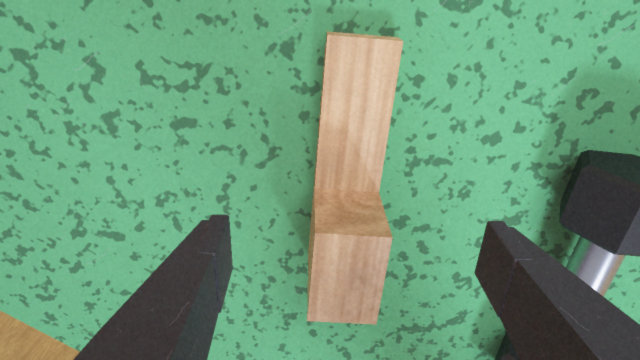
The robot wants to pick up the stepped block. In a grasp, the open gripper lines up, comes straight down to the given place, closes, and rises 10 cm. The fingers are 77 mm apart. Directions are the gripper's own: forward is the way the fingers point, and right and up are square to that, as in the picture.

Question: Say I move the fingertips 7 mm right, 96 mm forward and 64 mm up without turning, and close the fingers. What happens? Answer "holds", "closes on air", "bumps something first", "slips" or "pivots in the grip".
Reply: closes on air
